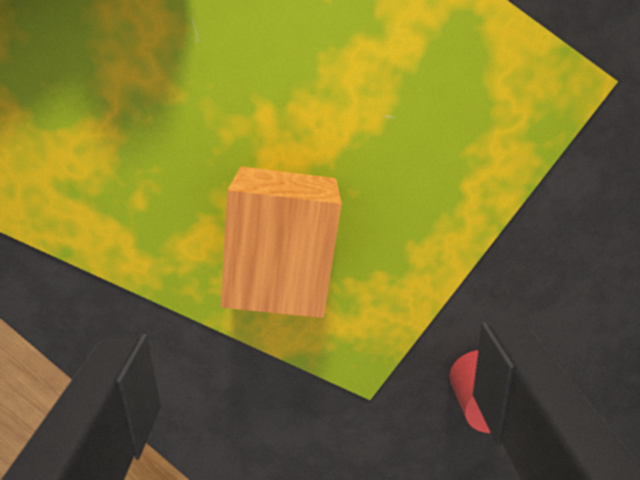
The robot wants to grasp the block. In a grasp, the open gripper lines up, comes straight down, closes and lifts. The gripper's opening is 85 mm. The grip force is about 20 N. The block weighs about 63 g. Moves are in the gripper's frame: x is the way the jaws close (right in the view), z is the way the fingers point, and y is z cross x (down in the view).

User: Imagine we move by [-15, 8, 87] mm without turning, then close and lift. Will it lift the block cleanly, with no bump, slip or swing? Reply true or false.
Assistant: true
